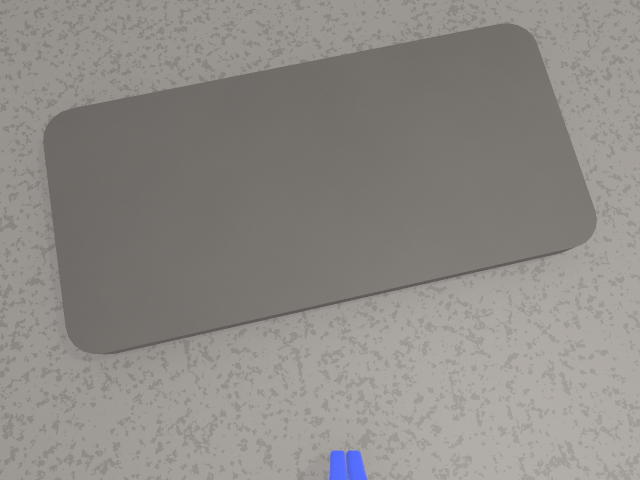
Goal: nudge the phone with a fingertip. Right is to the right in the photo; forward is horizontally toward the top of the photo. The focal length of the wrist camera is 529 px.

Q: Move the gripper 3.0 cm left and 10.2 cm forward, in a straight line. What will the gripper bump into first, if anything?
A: The phone
